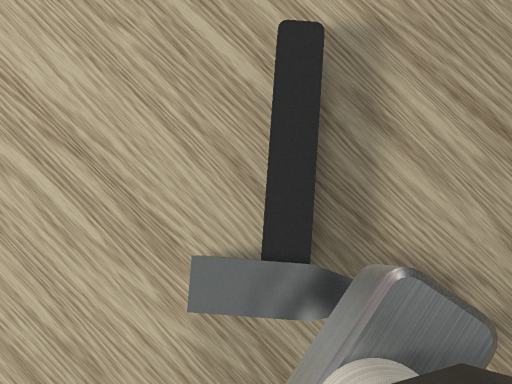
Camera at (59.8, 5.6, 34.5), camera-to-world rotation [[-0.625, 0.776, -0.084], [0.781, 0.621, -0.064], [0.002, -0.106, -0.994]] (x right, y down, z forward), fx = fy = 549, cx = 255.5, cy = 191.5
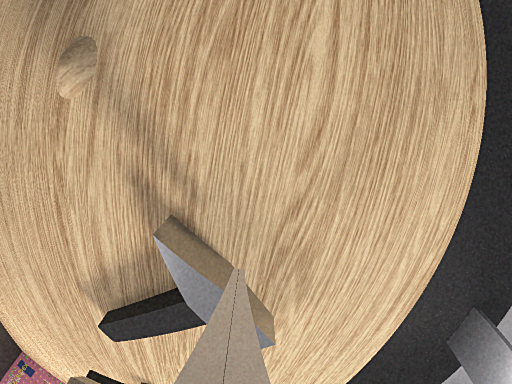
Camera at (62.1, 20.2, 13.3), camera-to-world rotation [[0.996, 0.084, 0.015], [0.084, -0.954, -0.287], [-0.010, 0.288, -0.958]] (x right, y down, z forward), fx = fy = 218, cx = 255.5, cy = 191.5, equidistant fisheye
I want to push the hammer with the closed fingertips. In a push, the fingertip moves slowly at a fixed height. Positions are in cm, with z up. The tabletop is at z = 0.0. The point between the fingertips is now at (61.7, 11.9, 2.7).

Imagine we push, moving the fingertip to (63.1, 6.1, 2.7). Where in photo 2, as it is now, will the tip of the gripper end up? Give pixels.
(254, 330)

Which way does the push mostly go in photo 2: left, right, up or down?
down

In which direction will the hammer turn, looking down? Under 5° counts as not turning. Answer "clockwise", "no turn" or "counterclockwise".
clockwise

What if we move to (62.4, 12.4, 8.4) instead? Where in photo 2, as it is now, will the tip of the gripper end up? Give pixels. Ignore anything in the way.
(246, 349)

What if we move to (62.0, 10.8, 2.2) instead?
(242, 280)

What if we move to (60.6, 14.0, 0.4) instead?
(226, 224)
